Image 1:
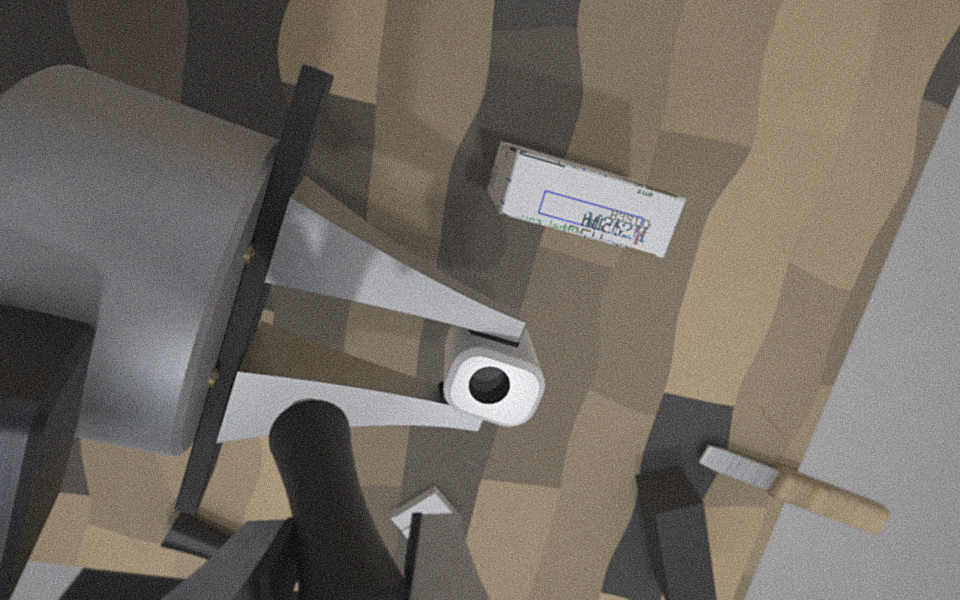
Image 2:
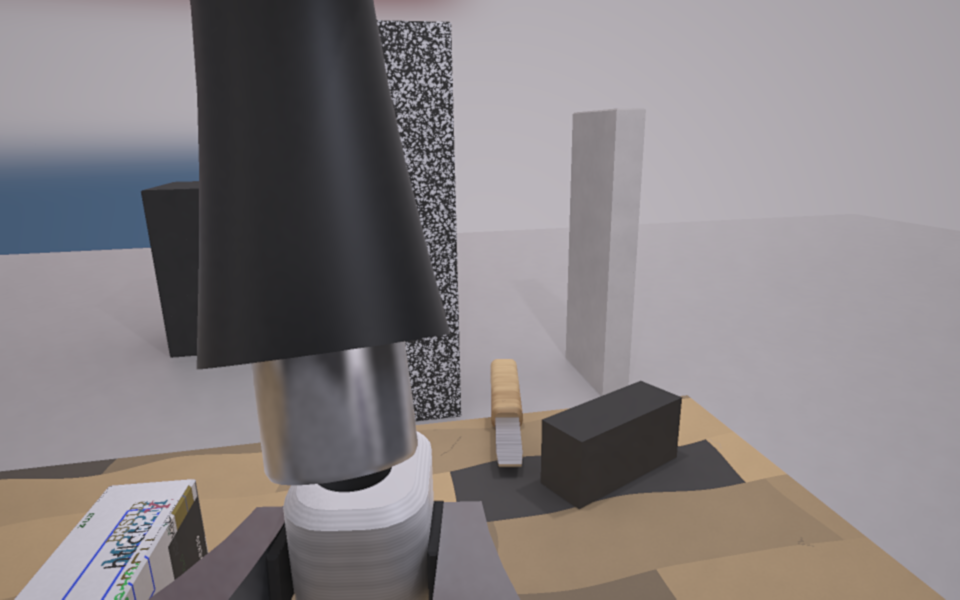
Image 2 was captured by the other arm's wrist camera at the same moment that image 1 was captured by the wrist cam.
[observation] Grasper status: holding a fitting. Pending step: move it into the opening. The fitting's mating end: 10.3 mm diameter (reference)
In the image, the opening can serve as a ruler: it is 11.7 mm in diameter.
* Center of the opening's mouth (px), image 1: [489, 385]
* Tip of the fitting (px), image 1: [305, 418]
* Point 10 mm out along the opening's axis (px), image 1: [491, 402]
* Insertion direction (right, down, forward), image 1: [-0.05, -0.31, 0.95]
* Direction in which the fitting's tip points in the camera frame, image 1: [-0.39, -0.29, 0.88]
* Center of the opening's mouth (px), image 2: [353, 469]
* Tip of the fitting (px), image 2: [344, 462]
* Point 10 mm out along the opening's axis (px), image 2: [348, 409]
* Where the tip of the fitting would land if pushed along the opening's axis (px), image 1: [330, 366]
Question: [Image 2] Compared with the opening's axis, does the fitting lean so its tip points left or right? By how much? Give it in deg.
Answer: Right, 2°
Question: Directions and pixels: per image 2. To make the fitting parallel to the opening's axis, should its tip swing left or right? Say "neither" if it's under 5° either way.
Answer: neither
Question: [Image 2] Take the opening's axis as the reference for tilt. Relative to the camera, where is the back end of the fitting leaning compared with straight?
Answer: Away from the camera
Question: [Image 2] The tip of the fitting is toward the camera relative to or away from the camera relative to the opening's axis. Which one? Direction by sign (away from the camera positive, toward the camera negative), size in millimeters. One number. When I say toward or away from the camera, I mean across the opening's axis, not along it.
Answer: -43.2
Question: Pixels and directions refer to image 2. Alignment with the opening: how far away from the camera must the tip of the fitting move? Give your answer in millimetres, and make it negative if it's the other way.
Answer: 43.2
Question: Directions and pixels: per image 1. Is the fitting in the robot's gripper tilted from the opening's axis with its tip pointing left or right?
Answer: Left
